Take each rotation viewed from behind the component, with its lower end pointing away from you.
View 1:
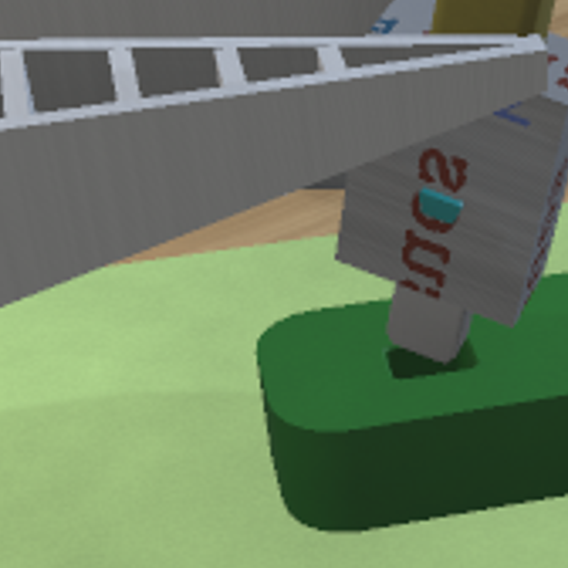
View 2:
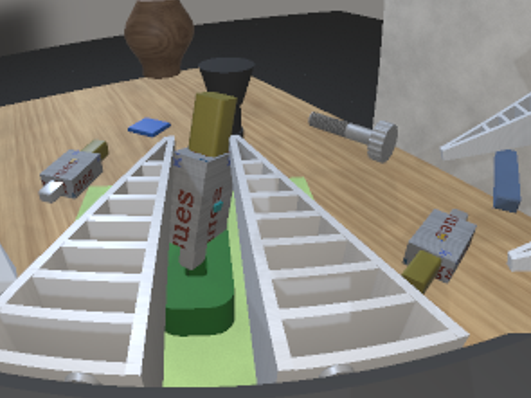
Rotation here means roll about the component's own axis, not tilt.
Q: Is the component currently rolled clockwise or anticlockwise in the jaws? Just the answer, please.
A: Clockwise
